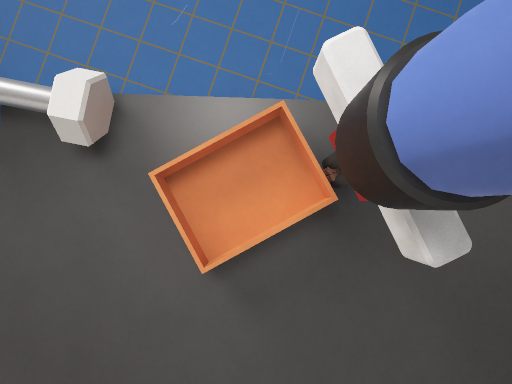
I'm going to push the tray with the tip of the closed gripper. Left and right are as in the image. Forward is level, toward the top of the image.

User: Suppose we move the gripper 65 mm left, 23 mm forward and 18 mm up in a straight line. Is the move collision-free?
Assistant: No.
